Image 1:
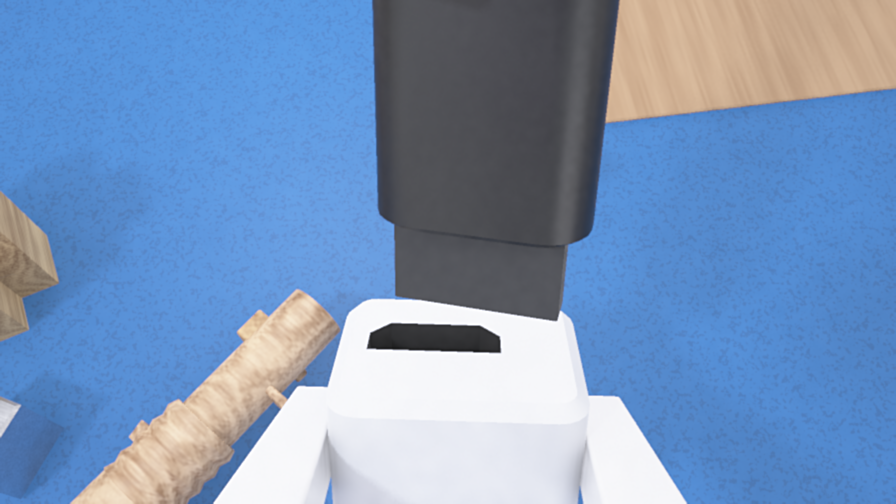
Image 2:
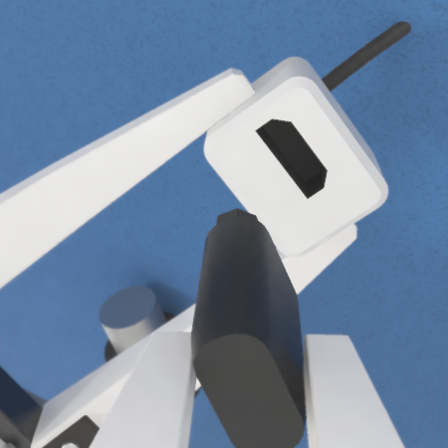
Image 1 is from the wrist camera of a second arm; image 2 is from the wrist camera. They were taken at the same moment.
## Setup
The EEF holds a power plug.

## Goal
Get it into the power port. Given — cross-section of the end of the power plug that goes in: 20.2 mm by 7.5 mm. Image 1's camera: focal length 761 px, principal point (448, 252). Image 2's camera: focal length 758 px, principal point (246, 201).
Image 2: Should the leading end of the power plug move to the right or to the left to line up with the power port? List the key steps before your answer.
Tip at (252, 249), power port at (295, 156)
Gap along the axis ≈ 17.6 mm
Pushed straight in, it lands at (253, 216)
Its miss has a component of 45.2 px to the left
Scale that way ≈ 4.35 px/mm
Offset = 45.2 / 4.35 = 10.4 mm
Answer: Right

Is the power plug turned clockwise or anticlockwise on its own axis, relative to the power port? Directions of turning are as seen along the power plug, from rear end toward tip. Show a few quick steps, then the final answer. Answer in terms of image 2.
Across its tip, its midline runs from (236, 255) to (269, 243)
Matched to the power port, that would run from (238, 258) to (266, 240)
So it's rolled about 14° clockwise
Answer: Clockwise

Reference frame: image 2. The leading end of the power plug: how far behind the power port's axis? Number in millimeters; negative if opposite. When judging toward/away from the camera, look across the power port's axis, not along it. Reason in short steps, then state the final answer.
Image 2: tip at (252, 249), power port at (295, 156)
Image 1: tip at (481, 295), power port at (434, 337)
Let g be the gap along the axis, d the offset away from image 2's camera, and s the offset to the right in image 2
s ≈ -10.4 mm
In image 2 it looks 18.4 mm out along the axis: 0.32 g + 0.94 d + 0.09 s = 18.4
In image 1 it looks 5.3 mm out along the axis: 0.83 g - 0.32 d + 0.45 s = 5.3
Solving: g = 17.6 mm, d = 14.6 mm
Answer: 14.6

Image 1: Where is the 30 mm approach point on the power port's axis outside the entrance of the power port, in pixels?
(436, 154)

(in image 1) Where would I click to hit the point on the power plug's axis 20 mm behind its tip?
(487, 143)

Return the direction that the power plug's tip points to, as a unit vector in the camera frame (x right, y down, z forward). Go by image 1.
[-0.02, 0.89, 0.46]

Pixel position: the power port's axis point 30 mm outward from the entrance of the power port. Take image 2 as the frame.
(302, 206)

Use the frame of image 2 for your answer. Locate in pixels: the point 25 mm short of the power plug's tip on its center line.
(251, 309)

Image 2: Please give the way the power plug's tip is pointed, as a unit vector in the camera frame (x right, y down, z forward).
[0.02, -0.38, 0.93]

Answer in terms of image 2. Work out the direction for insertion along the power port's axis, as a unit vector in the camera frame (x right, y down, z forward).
[0.02, -0.38, 0.93]

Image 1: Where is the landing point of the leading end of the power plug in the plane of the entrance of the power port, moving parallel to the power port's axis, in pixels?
(476, 406)
